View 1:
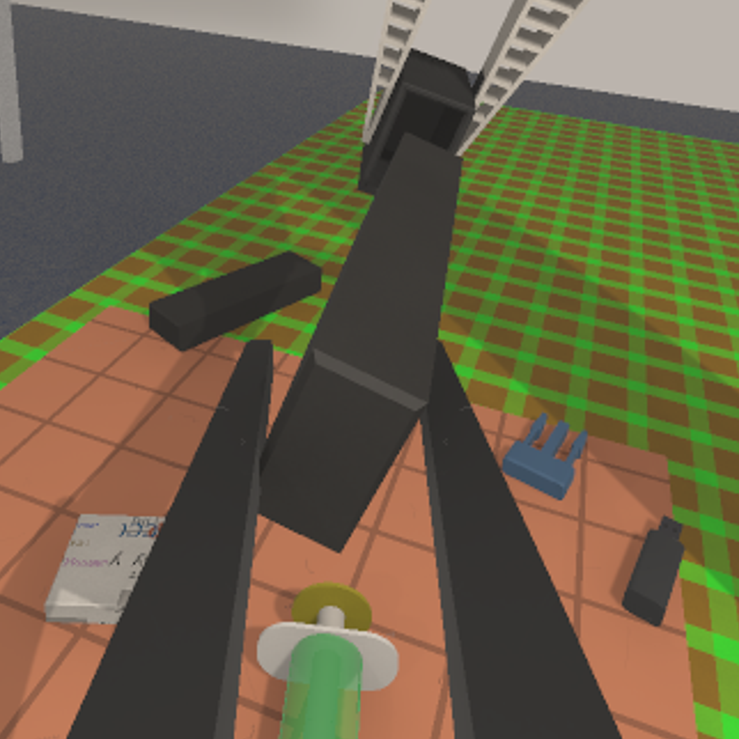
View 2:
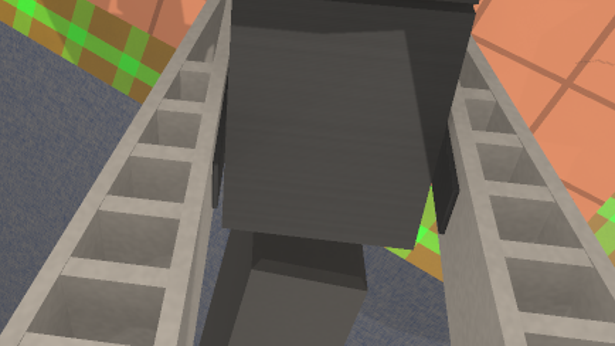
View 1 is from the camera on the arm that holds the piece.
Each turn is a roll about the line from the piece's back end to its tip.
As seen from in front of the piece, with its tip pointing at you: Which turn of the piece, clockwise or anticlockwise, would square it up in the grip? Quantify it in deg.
Clockwise, 23°
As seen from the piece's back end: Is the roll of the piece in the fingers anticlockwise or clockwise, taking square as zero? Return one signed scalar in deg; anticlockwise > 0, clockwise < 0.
-23
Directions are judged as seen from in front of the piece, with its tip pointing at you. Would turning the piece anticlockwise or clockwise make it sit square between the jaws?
Clockwise
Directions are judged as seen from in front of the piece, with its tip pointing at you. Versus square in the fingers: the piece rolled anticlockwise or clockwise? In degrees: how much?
Anticlockwise, 23°
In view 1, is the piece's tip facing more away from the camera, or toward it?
Away
